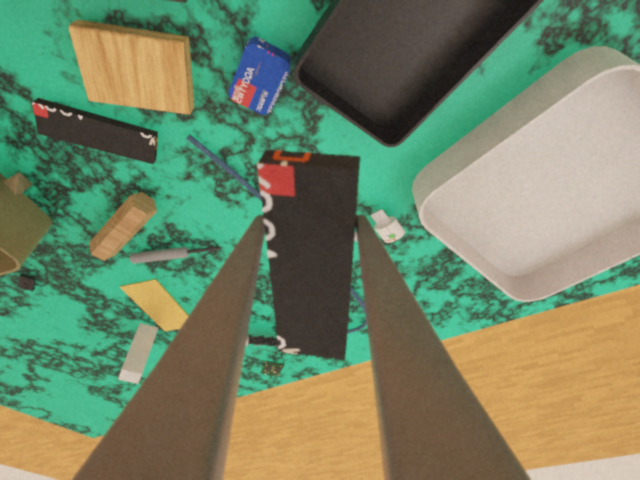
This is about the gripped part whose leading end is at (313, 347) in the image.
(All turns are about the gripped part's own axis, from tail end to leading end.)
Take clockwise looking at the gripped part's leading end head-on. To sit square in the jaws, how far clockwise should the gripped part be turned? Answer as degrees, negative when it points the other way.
+8
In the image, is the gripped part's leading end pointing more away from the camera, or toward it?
away
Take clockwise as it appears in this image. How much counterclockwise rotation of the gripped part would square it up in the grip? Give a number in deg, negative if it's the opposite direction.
+8
